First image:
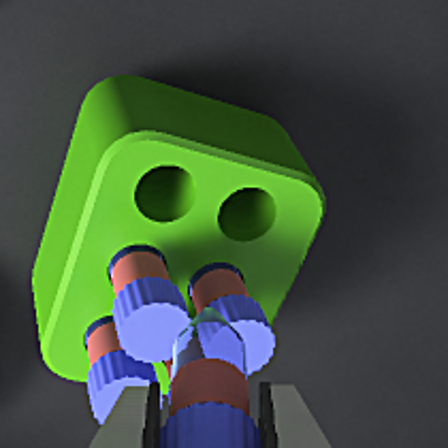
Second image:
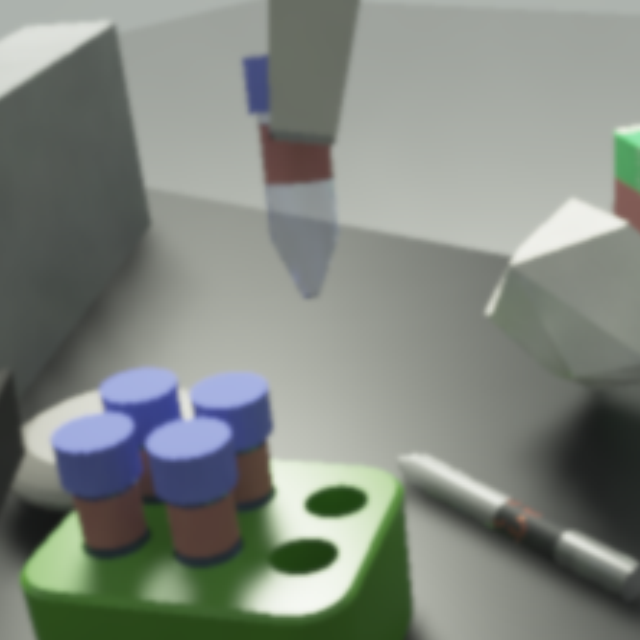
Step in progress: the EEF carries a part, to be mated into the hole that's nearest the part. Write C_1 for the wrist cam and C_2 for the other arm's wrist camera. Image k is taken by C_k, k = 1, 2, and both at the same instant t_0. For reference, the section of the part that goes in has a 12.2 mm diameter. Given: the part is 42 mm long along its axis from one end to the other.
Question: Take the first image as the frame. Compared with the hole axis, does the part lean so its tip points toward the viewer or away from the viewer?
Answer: away
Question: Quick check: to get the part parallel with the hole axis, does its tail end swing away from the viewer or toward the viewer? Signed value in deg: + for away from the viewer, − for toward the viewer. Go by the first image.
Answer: +5
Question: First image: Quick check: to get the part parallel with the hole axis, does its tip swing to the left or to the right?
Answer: left
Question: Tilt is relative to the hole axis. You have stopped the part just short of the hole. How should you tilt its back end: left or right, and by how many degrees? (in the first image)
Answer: Right, 11°
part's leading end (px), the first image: x=209, y=314
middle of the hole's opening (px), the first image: x=165, y=194
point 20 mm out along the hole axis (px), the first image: x=184, y=243
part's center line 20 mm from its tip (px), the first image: x=209, y=386
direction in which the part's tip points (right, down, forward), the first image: [-0.03, -0.66, 0.75]
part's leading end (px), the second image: x=311, y=296
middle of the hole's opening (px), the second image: x=335, y=501
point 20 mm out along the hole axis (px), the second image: x=325, y=412
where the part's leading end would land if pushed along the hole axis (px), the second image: x=335, y=501
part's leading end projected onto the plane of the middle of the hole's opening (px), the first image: x=164, y=194
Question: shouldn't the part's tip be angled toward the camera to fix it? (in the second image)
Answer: no
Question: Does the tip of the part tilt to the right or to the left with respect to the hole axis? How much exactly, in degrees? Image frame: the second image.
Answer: 1 degree left
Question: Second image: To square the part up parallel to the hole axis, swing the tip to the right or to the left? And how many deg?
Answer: 1 degree right
